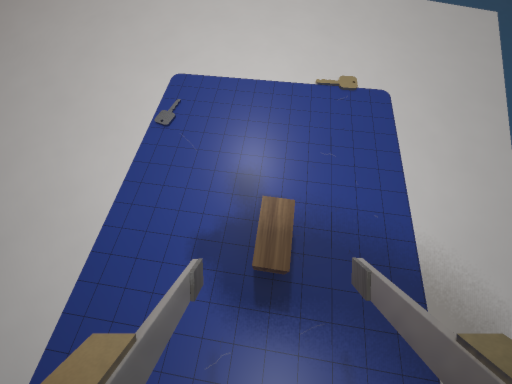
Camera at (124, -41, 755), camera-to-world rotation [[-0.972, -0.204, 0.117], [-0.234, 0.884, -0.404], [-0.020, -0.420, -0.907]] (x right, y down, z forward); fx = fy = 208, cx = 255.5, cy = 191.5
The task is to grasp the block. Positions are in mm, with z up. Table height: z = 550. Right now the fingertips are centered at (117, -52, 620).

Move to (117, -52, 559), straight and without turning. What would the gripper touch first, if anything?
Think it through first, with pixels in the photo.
Path of the gripper's tip: (276, 270) to (271, 276)
Height above the table: 70 mm to 9 mm
Nothing is in the way.
Answer: Nothing

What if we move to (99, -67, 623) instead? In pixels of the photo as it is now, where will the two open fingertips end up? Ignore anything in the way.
(237, 253) and (384, 252)

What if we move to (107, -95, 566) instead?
(243, 230) and (341, 229)

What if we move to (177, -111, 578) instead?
(175, 193) and (270, 192)

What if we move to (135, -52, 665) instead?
(137, 253) and (349, 251)

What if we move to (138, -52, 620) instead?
(171, 263) and (316, 262)

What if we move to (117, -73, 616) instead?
(215, 239) and (350, 238)
